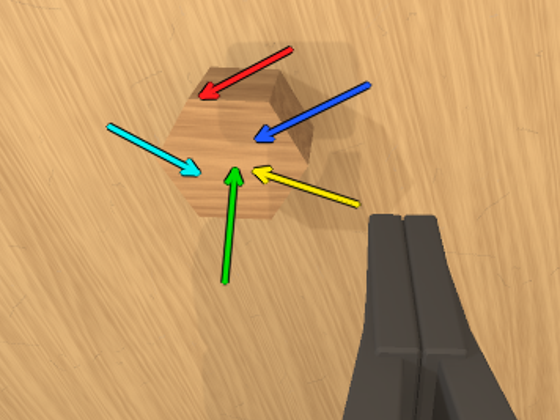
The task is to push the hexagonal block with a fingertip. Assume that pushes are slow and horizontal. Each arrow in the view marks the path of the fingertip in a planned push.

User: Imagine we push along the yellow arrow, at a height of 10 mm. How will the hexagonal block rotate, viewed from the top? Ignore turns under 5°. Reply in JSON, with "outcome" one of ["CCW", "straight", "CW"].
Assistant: {"outcome": "CW"}

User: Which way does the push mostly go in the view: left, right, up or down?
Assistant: left

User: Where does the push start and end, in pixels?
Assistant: From (357, 204) to (255, 171)
